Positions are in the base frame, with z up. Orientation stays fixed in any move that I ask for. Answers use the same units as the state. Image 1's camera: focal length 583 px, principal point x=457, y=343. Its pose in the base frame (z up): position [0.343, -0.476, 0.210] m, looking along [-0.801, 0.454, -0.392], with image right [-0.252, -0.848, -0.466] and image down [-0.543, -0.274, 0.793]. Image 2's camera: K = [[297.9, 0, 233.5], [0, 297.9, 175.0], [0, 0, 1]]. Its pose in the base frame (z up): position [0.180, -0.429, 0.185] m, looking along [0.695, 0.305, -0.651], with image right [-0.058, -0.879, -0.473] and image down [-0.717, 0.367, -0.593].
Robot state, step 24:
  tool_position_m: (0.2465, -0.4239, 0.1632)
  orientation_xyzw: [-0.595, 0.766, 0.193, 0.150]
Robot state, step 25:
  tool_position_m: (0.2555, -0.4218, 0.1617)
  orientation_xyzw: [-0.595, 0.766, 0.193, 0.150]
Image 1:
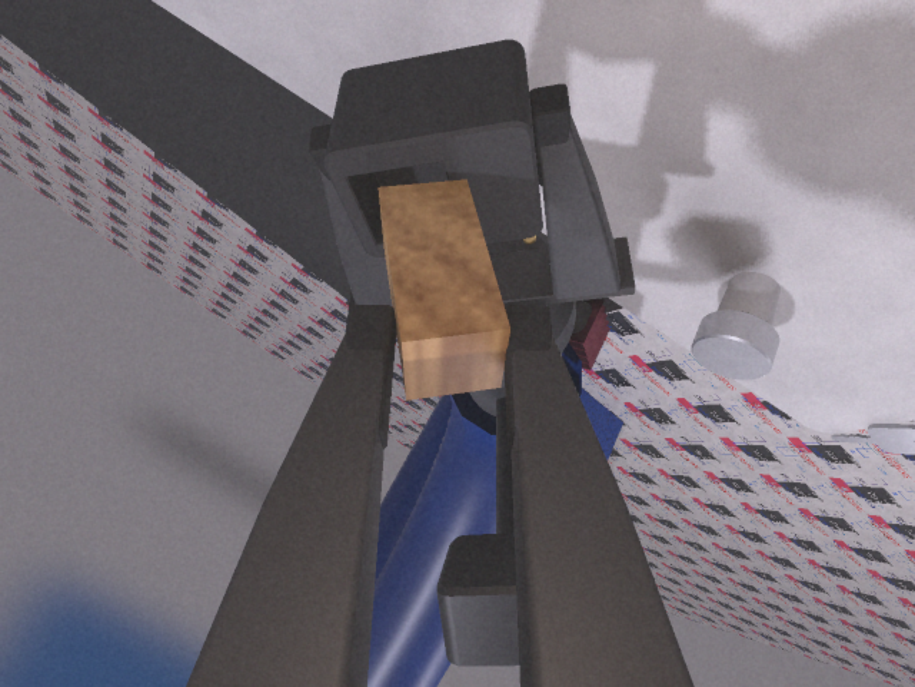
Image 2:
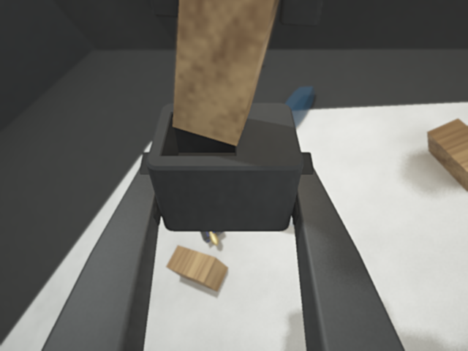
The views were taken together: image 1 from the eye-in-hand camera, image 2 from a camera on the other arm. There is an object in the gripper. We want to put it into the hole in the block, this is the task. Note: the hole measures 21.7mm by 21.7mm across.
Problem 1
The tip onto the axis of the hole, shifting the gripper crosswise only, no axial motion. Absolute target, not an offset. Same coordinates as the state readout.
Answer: (0.2552, -0.4180, 0.1637)

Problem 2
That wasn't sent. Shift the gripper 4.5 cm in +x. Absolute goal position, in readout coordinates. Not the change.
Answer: (0.3005, -0.4218, 0.1617)
